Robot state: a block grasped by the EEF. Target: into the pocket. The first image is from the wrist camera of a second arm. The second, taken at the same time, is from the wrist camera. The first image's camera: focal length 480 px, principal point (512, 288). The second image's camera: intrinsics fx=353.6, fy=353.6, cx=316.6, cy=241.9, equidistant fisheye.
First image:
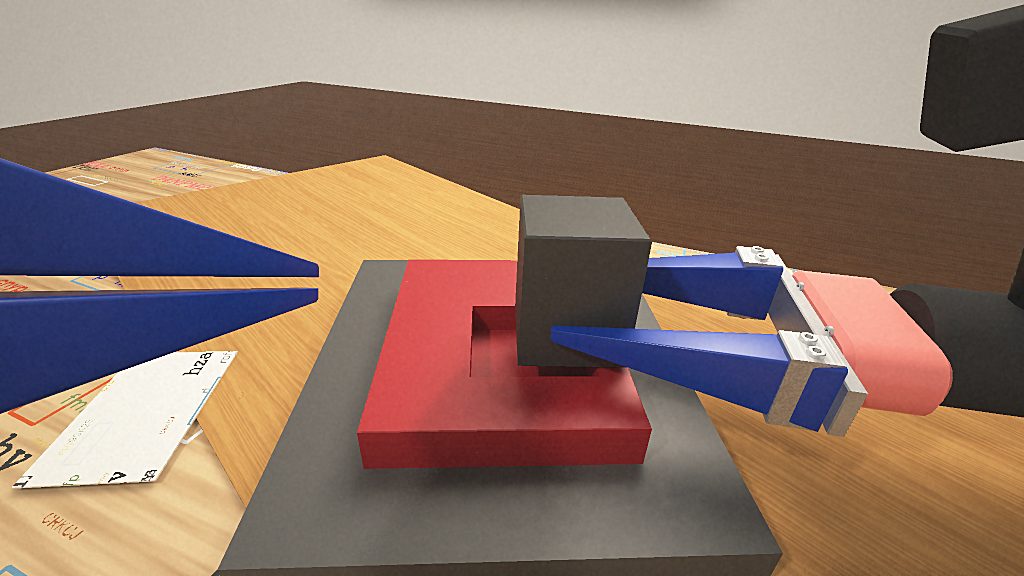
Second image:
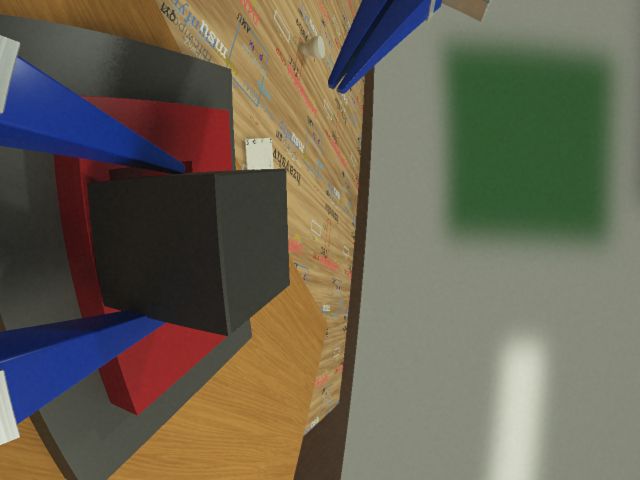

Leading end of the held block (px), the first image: (566, 335)
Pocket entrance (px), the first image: (529, 337)
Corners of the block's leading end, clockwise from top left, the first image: (516, 308), (605, 310), (624, 367), (519, 365)
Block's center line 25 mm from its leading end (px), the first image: (571, 289)
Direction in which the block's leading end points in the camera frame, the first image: [-0.04, 0.87, 0.50]
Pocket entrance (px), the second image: (161, 224)
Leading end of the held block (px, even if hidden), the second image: (135, 234)
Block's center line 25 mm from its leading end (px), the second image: (179, 236)
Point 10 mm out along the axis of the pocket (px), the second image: (177, 224)
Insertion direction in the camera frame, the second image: [-0.95, -0.04, 0.31]
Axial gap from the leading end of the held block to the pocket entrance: 0.6 mm
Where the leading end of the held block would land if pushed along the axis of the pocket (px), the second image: (134, 234)
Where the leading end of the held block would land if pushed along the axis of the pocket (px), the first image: (566, 336)
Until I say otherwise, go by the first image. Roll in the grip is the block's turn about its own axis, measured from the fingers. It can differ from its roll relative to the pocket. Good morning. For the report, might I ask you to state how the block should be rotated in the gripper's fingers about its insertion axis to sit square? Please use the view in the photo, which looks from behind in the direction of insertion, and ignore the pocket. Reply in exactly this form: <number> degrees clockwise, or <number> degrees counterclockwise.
12 degrees clockwise
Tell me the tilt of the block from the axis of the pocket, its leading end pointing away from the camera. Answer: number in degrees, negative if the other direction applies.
-1
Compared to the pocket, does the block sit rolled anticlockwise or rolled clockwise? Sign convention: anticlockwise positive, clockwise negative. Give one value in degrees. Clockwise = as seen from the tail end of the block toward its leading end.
-2
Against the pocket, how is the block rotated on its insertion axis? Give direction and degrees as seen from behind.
Clockwise 2°
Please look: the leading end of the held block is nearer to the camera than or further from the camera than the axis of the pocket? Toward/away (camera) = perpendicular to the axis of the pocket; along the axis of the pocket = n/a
Further
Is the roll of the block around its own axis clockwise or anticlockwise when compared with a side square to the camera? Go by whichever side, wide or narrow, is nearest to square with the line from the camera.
Anticlockwise
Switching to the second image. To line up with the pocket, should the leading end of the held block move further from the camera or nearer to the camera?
Further
